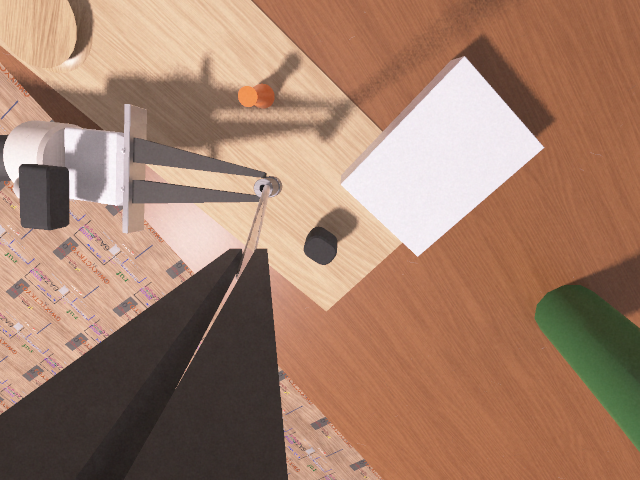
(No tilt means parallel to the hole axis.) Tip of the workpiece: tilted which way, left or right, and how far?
7° to the left

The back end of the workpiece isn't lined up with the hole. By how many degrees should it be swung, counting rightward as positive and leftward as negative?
-7°

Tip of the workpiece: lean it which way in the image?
Right

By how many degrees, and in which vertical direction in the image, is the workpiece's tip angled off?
9° up

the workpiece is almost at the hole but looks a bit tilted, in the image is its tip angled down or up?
its tip is angled up.

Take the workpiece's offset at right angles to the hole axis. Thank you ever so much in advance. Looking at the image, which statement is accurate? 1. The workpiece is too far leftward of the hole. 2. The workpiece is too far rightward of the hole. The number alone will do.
2
